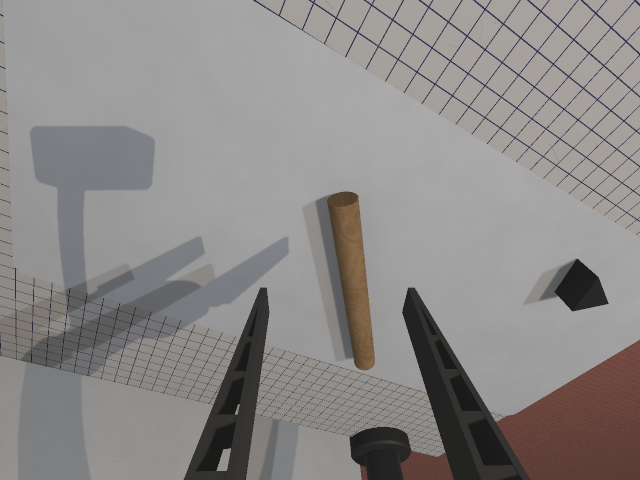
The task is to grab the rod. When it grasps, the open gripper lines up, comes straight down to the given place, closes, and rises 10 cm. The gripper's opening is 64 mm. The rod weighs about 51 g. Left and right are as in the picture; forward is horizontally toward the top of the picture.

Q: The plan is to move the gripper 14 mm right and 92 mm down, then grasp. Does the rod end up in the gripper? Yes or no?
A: No
